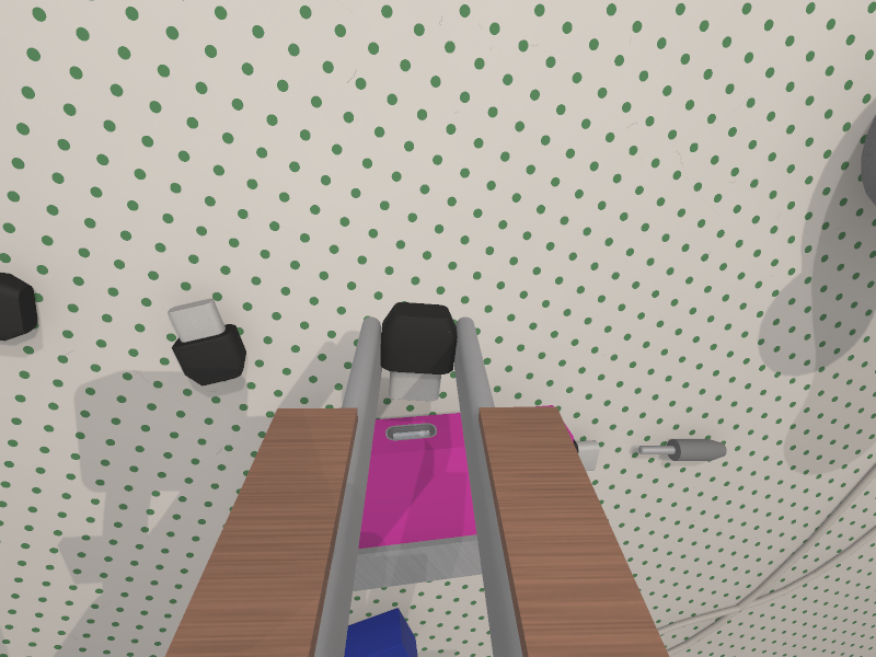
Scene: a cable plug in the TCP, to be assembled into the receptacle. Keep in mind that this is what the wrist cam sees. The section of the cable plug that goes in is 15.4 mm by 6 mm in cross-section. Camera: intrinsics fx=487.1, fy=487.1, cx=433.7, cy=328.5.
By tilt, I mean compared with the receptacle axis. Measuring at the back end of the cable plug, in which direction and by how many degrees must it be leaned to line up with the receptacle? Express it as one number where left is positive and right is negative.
+4°
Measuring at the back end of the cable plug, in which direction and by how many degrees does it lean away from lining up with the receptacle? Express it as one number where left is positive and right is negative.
-4°
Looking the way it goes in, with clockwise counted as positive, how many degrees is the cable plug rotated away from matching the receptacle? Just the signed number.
+7
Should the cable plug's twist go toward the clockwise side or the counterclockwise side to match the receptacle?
counterclockwise
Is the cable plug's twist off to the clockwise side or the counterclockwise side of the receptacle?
clockwise
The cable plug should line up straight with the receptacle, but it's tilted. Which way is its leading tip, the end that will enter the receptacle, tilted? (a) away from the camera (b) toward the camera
a
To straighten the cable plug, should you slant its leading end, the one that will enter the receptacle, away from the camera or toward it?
toward
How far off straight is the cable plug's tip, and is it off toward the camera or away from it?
4°, away from the camera
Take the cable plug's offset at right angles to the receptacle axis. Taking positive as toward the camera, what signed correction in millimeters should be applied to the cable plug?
-6.8 mm
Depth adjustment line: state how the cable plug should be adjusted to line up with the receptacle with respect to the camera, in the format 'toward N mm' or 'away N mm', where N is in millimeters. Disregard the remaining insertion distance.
away 6.8 mm
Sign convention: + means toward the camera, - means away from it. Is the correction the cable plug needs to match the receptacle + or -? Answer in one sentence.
The correction is -.
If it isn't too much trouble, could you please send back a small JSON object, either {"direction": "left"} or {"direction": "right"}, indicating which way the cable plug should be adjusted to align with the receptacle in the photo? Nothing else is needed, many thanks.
{"direction": "left"}
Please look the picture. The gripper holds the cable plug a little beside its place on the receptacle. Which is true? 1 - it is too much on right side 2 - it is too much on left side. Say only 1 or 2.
1
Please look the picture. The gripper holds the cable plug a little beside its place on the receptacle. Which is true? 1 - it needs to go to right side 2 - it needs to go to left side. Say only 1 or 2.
2
